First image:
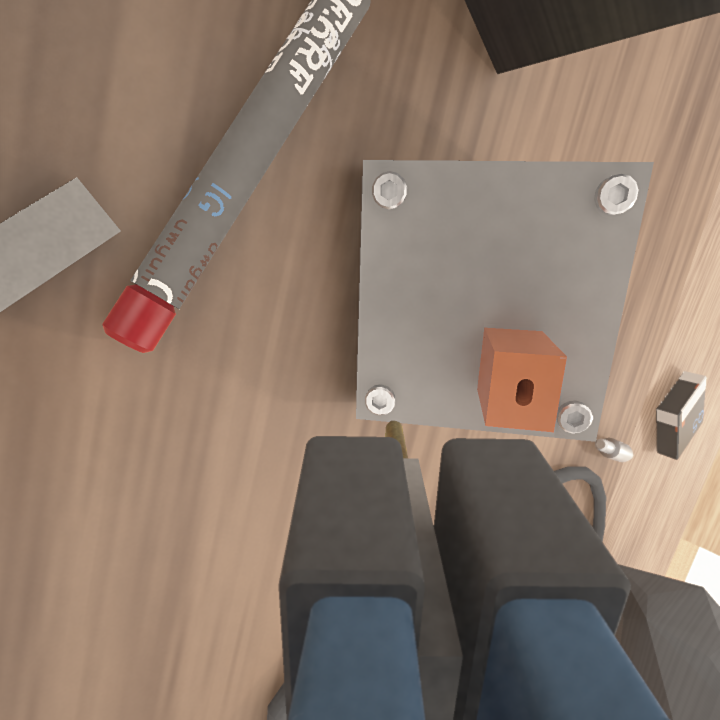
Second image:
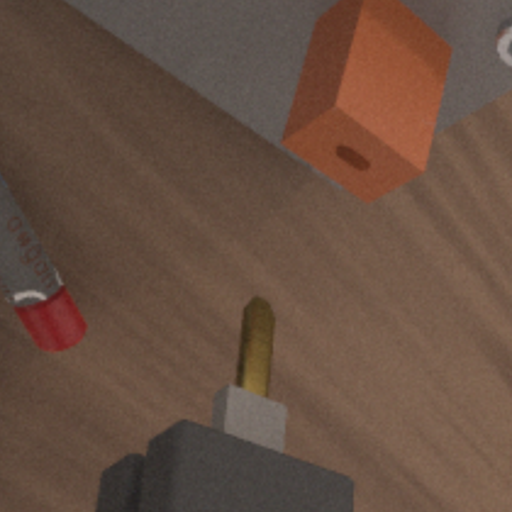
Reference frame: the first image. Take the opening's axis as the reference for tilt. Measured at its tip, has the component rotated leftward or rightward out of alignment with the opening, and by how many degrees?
Leftward, 8.9°
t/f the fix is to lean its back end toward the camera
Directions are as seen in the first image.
true
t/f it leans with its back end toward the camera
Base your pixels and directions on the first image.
false
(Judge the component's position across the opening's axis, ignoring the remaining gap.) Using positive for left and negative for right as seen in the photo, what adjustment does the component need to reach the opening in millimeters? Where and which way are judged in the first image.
-21 mm
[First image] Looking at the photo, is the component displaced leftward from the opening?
Yes
